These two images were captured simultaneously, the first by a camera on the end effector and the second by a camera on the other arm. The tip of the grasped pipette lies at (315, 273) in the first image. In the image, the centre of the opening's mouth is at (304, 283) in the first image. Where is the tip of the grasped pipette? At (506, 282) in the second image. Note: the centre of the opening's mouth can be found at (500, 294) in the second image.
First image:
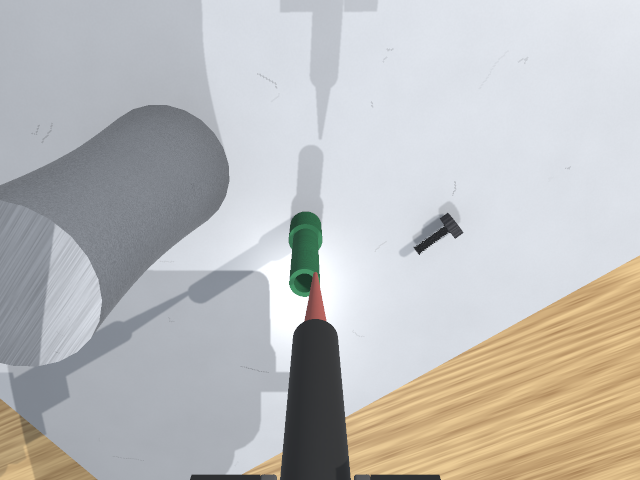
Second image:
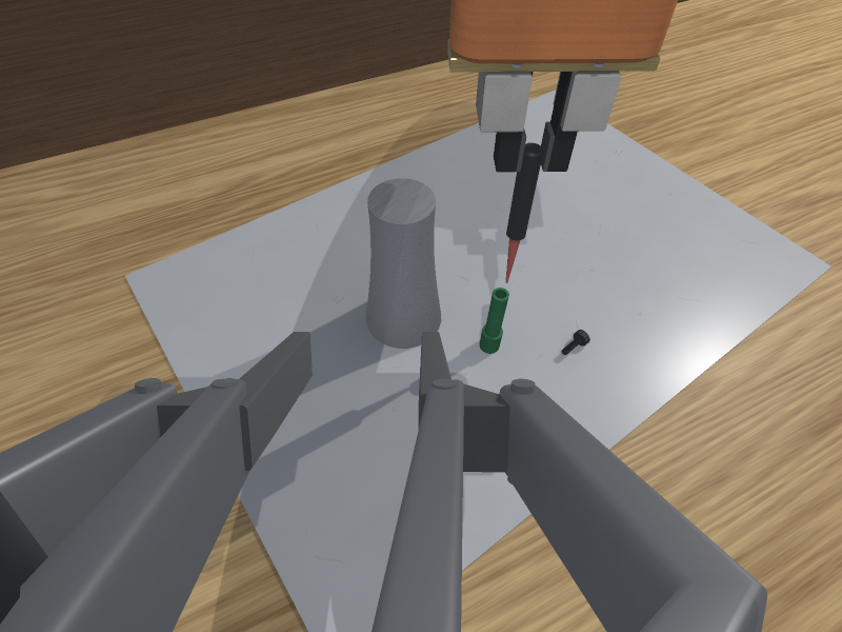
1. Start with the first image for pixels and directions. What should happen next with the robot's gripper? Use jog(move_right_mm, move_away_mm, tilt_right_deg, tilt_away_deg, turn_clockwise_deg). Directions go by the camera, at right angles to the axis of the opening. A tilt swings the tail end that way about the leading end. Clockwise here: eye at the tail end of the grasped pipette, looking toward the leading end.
jog(-3.8, 5.8, 1, 2, 0)
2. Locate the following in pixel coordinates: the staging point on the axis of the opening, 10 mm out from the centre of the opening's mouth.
(304, 296)
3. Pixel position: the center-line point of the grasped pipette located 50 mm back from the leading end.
(315, 355)
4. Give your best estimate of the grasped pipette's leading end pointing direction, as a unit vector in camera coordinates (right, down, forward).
[0.00, -0.33, 0.94]
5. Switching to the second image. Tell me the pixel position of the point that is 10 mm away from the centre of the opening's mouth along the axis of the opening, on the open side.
(503, 284)
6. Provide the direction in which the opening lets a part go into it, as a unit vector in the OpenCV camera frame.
[-0.02, 0.59, 0.80]
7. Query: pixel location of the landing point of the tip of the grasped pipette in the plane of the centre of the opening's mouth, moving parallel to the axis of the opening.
(505, 287)
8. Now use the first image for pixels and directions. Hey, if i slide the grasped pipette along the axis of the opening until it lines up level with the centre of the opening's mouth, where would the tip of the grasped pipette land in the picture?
(315, 268)
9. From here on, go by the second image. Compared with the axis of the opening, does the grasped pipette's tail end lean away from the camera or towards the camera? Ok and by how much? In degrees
away, 2.2°
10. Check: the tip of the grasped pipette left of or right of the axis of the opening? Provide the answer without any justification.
right
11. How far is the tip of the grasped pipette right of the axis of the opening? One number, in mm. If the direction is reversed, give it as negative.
2.0
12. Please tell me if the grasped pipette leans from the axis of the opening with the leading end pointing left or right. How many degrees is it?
right, 1.4°
